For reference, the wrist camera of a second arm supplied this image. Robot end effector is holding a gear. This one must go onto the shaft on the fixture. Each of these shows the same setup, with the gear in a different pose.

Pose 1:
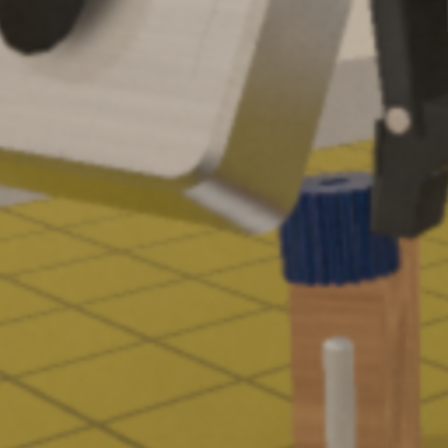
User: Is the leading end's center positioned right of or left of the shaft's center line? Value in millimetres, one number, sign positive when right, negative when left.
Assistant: 1.0

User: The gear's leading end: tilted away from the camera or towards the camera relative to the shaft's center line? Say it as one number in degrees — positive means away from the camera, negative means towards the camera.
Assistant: -3

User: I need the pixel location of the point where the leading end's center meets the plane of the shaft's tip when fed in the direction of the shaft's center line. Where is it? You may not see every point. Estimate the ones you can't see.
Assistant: (343, 336)

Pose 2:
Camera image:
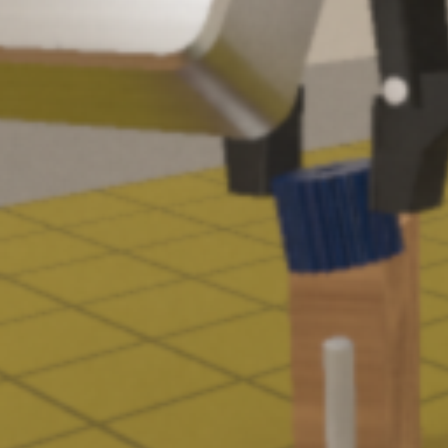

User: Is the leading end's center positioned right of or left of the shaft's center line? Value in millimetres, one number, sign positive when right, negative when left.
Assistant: 1.9

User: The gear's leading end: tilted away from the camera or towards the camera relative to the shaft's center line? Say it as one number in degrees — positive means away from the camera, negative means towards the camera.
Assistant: -5

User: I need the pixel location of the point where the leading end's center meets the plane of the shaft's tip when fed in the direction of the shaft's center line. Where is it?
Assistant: (348, 336)

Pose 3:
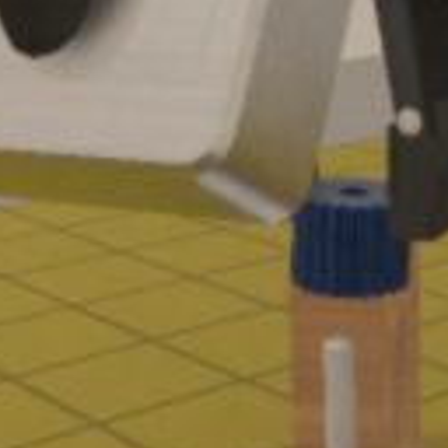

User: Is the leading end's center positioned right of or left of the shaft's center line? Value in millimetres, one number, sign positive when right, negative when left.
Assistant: 2.4

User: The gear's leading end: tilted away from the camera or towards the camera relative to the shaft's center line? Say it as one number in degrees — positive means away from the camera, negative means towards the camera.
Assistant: 2

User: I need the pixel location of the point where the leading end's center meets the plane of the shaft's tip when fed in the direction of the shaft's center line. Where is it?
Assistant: (351, 335)

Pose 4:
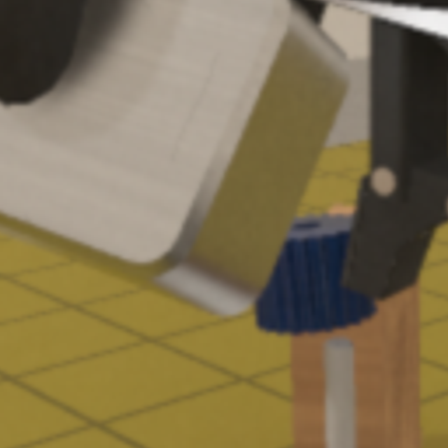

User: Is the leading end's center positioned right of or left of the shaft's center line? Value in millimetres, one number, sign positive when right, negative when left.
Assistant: -4.0

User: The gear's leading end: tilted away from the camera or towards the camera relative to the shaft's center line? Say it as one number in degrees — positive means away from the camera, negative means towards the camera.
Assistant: -3

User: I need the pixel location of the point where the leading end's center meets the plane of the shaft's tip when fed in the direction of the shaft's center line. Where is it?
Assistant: (317, 350)

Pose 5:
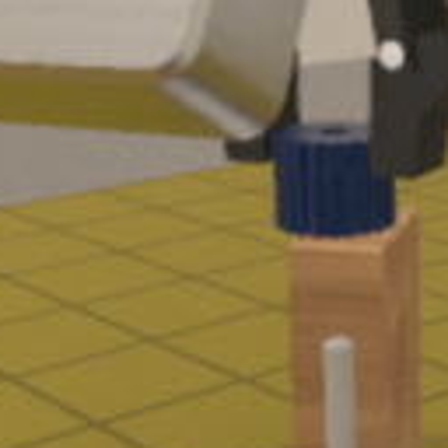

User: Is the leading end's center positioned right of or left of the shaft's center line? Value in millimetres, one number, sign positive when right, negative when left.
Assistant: 0.0

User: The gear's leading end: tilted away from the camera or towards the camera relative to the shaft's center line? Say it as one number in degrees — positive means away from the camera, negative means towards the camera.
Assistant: 0

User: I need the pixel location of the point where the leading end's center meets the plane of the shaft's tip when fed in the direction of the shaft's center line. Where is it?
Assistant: (338, 341)

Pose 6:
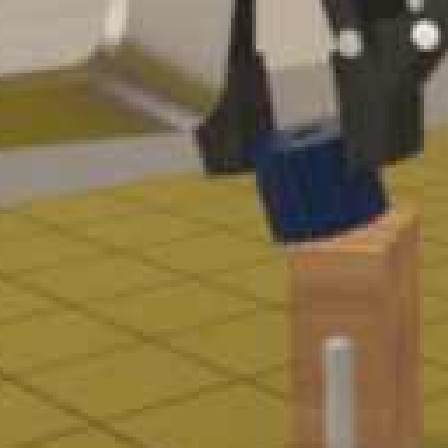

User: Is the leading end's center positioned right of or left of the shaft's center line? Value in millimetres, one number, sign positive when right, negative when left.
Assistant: -0.9

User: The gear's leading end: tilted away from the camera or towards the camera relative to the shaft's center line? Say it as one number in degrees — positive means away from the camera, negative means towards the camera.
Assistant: 2

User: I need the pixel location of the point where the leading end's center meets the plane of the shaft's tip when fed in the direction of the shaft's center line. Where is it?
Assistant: (333, 343)

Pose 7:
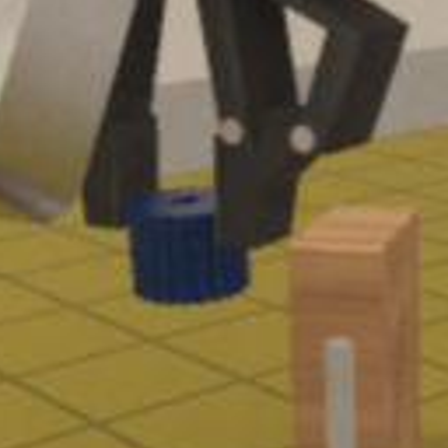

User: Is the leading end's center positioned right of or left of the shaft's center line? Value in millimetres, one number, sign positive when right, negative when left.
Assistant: -28.1

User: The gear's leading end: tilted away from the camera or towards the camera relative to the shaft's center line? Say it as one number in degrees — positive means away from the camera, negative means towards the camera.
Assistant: 2

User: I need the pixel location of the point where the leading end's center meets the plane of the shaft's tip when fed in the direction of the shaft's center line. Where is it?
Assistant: (194, 328)

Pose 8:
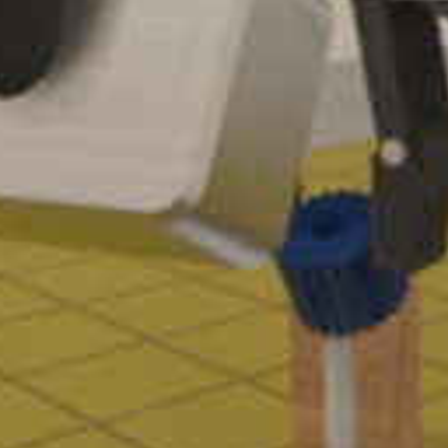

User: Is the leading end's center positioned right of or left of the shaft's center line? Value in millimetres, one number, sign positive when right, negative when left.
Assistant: 2.9

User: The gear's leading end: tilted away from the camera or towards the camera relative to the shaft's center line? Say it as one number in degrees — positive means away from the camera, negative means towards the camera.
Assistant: 26

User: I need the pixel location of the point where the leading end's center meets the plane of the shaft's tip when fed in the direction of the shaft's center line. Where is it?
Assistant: (353, 337)
